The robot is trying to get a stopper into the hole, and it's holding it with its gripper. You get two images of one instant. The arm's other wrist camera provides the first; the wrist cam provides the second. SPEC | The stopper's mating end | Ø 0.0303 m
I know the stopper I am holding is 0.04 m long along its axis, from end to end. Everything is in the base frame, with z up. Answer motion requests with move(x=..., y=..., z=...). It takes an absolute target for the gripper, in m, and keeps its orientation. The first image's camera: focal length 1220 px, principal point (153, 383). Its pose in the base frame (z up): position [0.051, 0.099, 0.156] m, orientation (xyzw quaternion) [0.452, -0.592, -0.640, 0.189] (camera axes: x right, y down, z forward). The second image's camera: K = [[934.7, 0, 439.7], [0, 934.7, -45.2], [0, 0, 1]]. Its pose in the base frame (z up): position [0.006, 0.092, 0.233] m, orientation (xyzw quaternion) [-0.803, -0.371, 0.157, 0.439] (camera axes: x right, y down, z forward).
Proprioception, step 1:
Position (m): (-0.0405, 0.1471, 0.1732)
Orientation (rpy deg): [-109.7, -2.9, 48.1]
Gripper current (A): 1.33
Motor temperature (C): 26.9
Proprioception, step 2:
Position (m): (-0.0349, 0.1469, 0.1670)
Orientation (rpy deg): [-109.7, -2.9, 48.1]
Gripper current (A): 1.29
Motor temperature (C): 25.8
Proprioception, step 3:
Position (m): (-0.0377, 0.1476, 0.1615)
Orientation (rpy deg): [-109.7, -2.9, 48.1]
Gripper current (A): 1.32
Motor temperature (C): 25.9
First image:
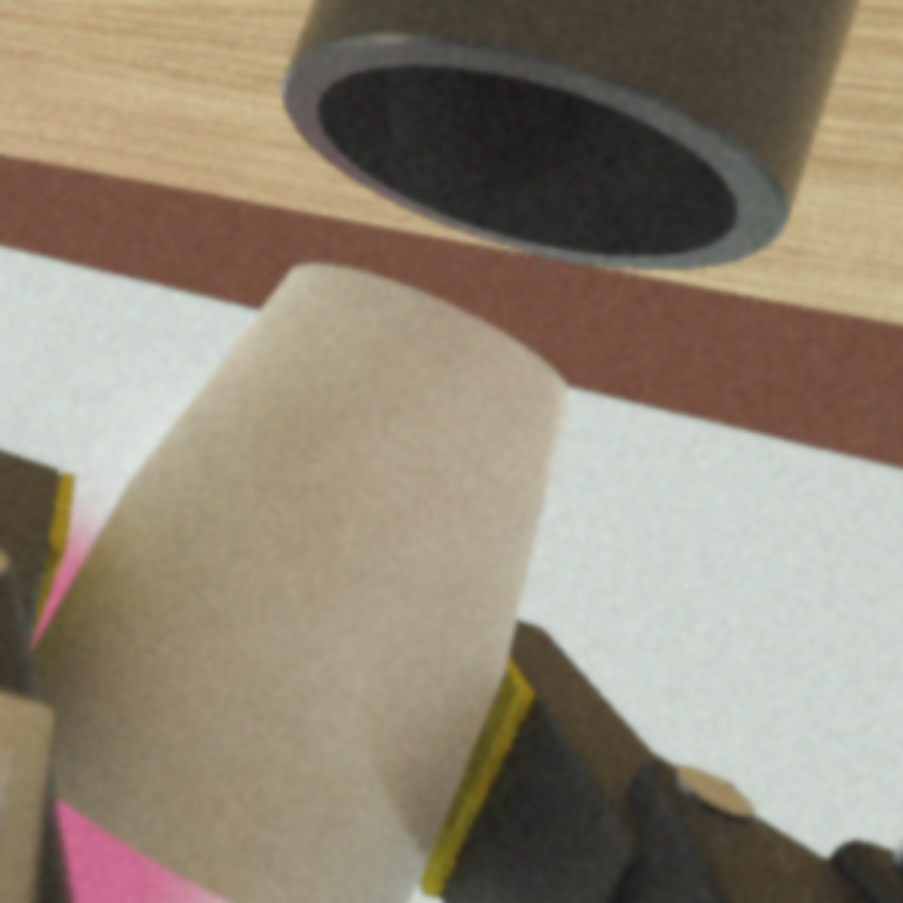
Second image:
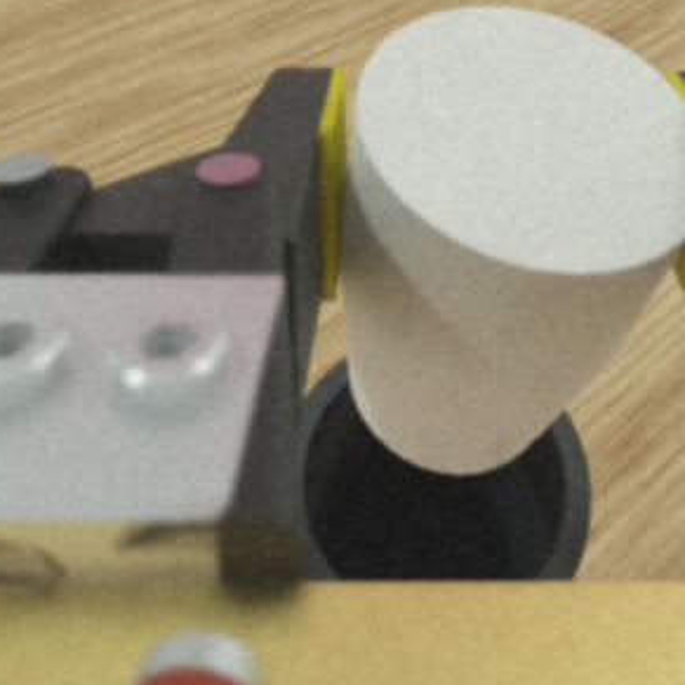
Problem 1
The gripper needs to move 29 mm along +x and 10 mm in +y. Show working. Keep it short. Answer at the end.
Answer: Now at (-0.0377, 0.1476, 0.1615)
Move by (0.0290, 0.0100, 0.0000)
x: -0.0377 + 0.0290 = -0.0087
y: 0.1476 + 0.0100 = 0.1576
z: 0.1615 + 0.0000 = 0.1615
Answer: move(x=-0.0087, y=0.1576, z=0.1615)

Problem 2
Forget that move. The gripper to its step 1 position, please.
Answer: move(x=-0.0405, y=0.1471, z=0.1732)

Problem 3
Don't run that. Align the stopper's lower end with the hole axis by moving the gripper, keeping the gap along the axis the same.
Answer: move(x=-0.0348, y=0.1440, z=0.1615)

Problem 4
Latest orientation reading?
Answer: [-109.7, -2.9, 48.1]
